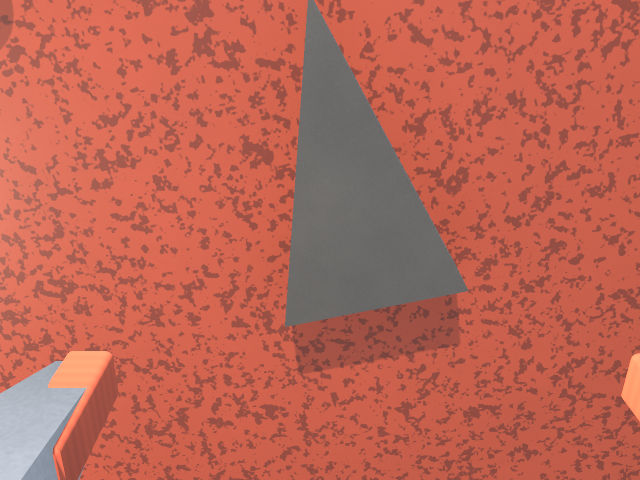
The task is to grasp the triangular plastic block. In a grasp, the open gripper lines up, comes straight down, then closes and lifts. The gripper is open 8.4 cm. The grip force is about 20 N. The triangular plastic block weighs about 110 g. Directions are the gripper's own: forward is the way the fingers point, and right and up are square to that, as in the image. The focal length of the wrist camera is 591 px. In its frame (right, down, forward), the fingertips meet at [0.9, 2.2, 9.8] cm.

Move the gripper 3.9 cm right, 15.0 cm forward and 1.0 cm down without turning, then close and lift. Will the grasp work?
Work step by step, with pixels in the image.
Open fingertips: [330, 169] and [537, 171]
Their height above the table: 0.7 cm
Way in: a finger hits the triangular plastic block at [330, 175].
Answer: No

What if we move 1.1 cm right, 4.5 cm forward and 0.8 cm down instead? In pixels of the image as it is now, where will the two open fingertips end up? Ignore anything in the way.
[225, 287] and [572, 289]

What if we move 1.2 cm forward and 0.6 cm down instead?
[140, 360] and [586, 362]

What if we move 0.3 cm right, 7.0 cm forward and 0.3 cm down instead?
[206, 228] and [509, 231]

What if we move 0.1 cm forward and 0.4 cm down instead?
[121, 386] and [616, 387]

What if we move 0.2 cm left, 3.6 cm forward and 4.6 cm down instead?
[175, 435] and [508, 436]
